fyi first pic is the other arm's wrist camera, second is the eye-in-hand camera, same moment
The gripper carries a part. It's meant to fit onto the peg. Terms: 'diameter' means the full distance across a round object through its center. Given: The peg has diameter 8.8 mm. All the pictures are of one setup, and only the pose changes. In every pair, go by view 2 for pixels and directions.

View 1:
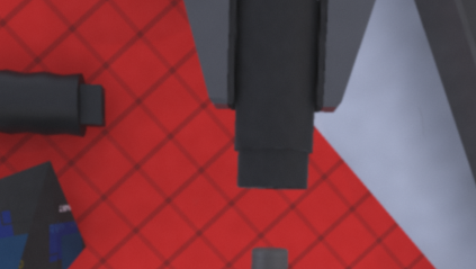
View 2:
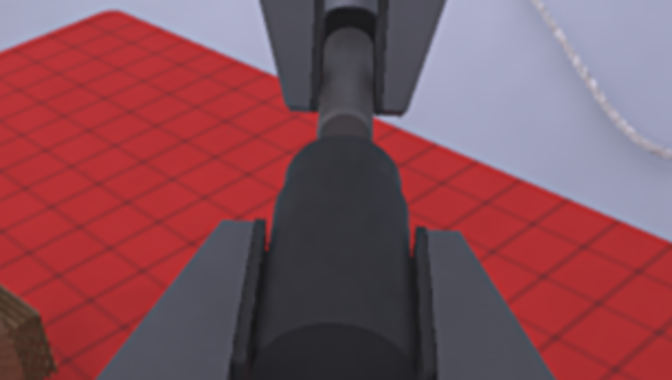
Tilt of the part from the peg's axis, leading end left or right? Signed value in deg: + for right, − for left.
0
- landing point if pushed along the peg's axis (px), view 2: (345,136)

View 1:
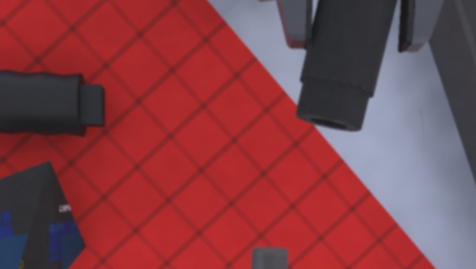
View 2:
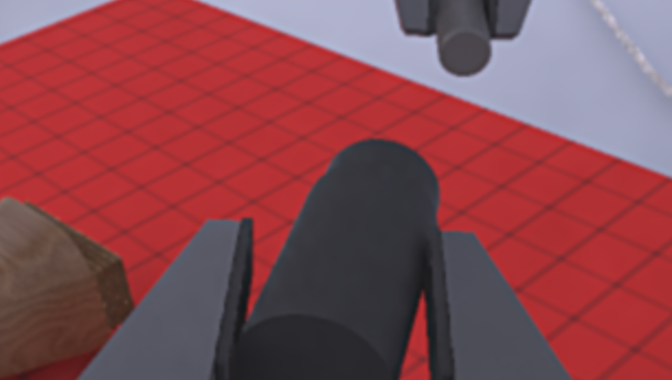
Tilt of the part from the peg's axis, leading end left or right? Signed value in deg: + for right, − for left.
+11
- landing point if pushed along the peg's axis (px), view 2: (381,91)
